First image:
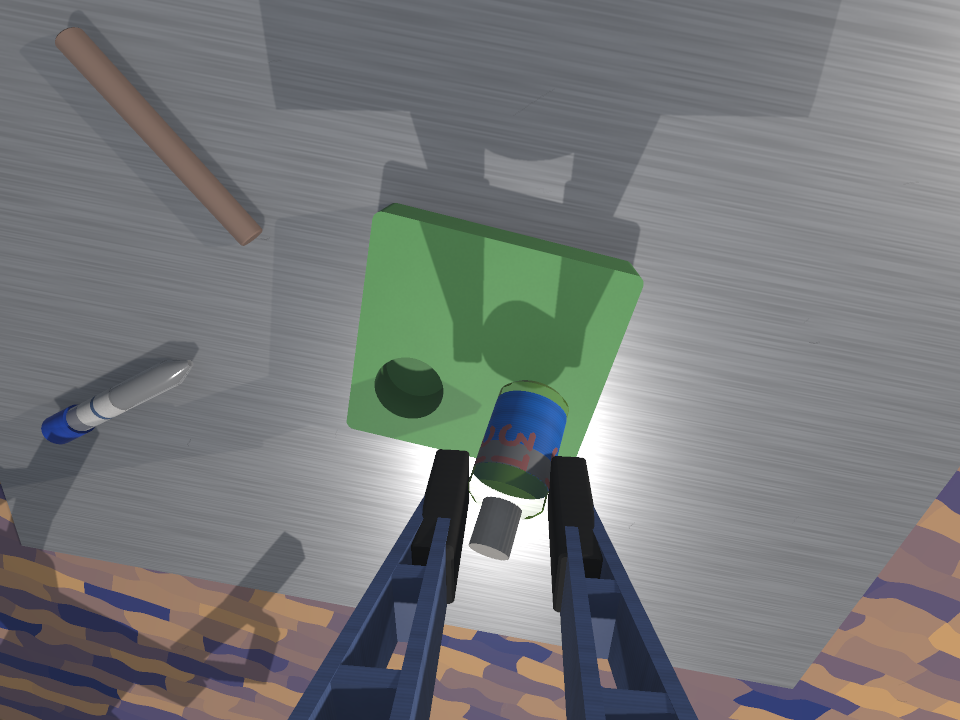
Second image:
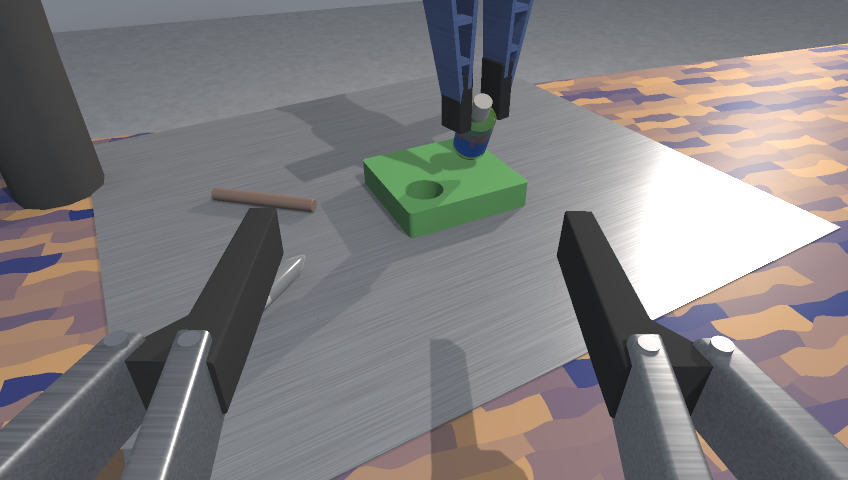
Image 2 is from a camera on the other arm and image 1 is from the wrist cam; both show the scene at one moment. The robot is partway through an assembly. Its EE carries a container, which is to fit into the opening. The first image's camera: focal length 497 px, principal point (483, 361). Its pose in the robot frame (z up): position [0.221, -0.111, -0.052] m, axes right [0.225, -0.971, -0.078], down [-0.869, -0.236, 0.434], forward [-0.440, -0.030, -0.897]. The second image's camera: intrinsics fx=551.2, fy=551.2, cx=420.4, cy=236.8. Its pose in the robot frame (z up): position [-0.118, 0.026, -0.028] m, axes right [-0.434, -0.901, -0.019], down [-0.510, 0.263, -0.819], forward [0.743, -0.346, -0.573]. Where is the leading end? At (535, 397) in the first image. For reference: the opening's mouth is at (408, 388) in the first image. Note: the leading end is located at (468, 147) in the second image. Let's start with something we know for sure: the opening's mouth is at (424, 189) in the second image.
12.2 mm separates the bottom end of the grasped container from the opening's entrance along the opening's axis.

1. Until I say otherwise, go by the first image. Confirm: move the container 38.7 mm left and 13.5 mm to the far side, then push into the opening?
No. Swing the container's rear end 8° right and 31° to the near side, pivoting on its leading end. Then make that move, and slide it straight in.
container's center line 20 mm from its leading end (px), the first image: (517, 457)
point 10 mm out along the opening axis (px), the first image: (402, 404)
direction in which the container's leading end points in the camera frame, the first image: [0.31, -0.78, 0.54]
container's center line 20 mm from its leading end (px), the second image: (474, 128)
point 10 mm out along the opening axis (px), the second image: (423, 174)
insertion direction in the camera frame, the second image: [0.02, 0.82, 0.57]
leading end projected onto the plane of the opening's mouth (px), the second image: (468, 165)
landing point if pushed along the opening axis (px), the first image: (534, 377)
